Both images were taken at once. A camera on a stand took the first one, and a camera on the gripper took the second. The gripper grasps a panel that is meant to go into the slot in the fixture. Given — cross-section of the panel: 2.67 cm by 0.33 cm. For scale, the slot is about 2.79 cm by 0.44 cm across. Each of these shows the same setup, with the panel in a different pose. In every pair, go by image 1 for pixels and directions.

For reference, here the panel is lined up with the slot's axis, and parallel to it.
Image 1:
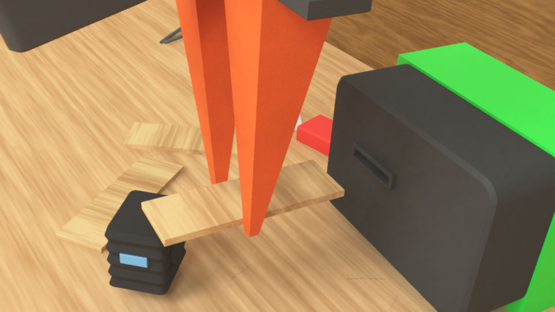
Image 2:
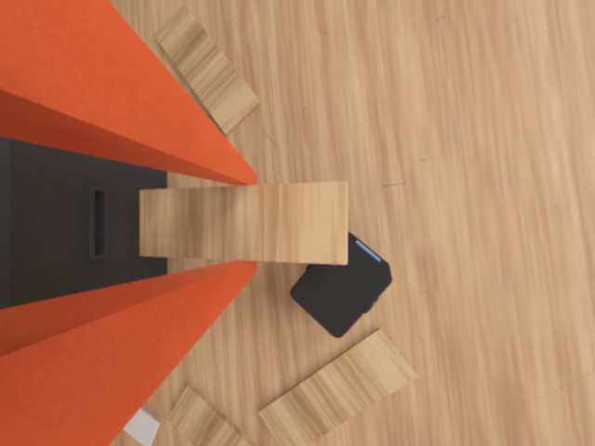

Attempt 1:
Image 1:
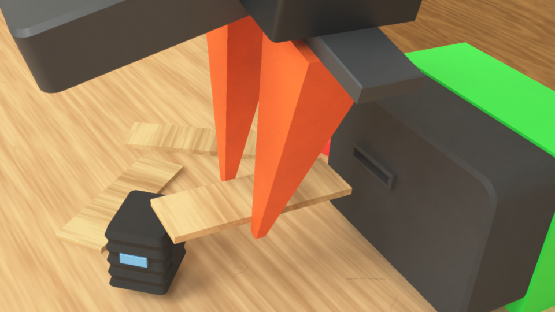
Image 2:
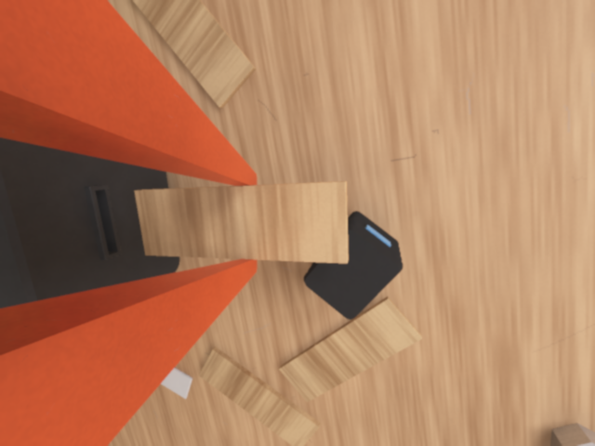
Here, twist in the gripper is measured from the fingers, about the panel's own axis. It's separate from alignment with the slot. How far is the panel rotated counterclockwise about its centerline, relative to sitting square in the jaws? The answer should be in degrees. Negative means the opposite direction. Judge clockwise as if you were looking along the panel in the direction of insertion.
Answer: +12

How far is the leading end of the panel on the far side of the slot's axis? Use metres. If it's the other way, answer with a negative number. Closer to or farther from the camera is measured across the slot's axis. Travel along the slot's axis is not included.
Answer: +0.0001
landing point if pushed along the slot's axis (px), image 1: x=370, y=165
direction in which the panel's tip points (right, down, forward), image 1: [0.88, -0.21, 0.43]

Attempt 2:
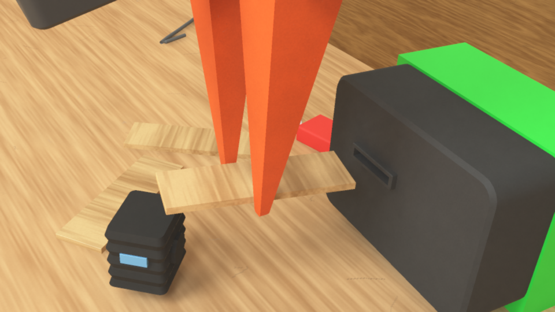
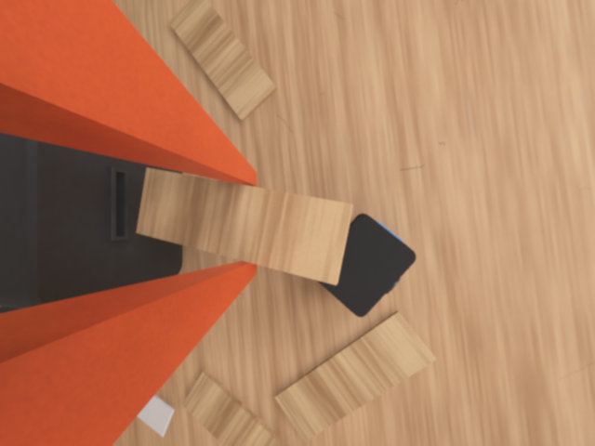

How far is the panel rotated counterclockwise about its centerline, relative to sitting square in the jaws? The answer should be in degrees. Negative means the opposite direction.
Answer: 0

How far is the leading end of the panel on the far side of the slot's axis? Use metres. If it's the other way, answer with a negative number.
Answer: -0.0027
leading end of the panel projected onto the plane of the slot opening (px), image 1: x=372, y=161
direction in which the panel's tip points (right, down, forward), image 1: [0.96, -0.12, 0.27]

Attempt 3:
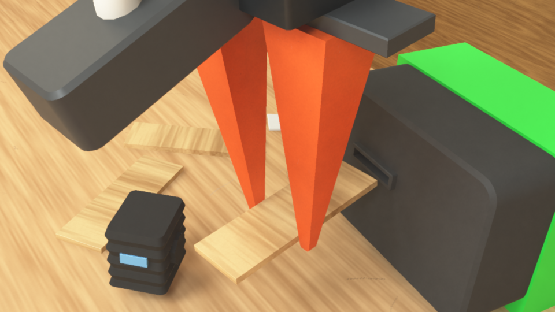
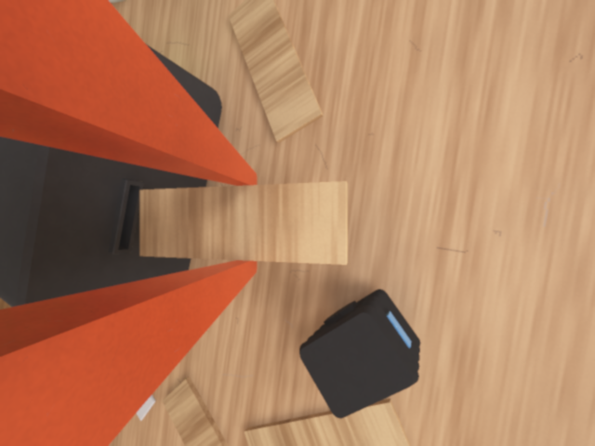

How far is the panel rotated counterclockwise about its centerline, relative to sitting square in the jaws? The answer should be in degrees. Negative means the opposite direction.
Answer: 0

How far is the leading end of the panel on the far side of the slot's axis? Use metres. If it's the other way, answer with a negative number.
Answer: 0.0000
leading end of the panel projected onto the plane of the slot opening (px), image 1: x=370, y=166
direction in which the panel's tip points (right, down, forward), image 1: [0.73, -0.44, 0.51]

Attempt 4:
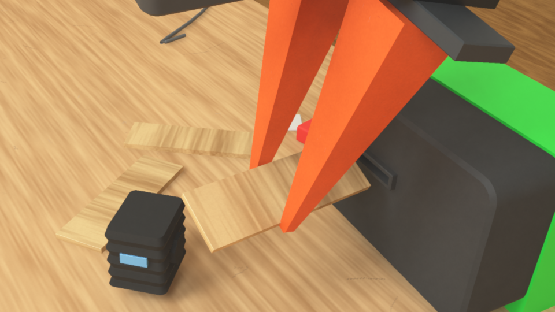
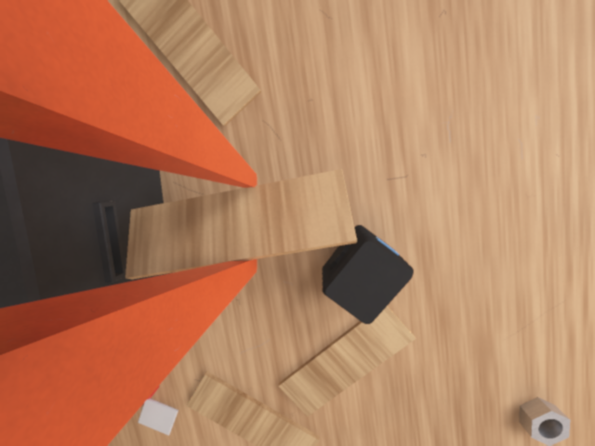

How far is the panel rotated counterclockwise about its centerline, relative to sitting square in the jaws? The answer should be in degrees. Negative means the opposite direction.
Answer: -19

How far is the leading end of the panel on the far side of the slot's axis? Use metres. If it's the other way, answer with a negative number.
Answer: -0.0022
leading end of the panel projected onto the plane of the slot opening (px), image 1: x=371, y=158
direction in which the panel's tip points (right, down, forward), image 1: [0.80, -0.28, 0.52]
